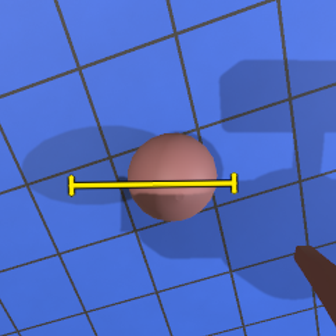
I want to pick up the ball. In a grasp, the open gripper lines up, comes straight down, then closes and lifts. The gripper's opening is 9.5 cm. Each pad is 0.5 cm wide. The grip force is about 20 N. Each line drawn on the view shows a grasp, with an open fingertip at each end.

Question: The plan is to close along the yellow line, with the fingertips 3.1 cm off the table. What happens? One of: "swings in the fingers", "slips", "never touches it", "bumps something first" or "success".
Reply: success
